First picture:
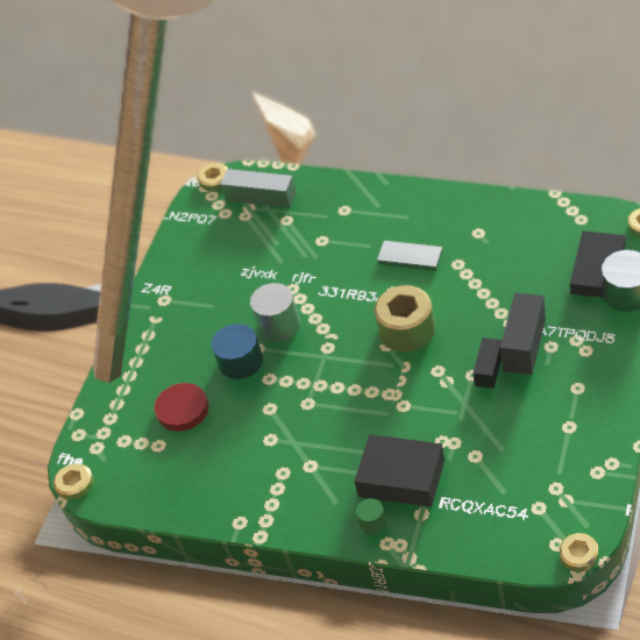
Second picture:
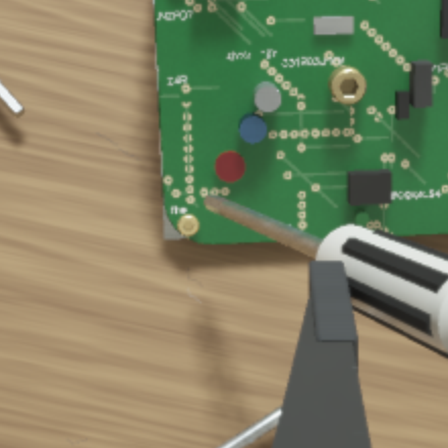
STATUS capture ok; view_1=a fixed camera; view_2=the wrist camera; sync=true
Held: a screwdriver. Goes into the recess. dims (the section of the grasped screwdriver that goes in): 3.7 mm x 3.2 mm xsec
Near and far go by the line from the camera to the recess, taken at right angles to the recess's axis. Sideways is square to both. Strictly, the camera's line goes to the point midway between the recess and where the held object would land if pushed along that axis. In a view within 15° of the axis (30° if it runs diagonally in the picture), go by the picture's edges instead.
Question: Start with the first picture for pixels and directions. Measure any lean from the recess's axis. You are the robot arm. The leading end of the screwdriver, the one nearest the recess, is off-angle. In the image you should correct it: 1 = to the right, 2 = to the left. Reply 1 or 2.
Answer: 1
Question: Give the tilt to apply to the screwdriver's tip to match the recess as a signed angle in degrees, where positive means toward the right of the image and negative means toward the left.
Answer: +19°
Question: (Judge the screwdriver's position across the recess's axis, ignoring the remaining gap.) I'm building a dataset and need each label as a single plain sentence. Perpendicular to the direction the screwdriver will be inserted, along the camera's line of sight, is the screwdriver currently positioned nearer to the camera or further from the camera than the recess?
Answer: It is positioned nearer to the camera.
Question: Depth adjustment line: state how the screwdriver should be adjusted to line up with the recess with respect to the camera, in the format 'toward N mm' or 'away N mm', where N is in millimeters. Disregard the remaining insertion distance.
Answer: away 2.8 mm
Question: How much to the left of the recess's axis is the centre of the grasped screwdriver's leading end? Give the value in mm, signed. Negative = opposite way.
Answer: 39.7
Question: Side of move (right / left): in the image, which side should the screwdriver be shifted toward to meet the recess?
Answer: Right
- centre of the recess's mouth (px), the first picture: (402, 305)
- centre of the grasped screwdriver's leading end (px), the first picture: (106, 372)
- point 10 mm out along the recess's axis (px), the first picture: (392, 257)
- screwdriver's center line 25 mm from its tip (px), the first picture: (122, 243)
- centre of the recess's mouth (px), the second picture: (349, 87)
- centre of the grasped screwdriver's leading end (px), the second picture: (210, 201)
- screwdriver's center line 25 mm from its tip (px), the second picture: (255, 221)
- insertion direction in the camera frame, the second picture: [-0.09, -0.28, 0.96]
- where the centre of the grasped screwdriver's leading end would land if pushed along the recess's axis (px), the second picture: (209, 191)
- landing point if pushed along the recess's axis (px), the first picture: (124, 409)
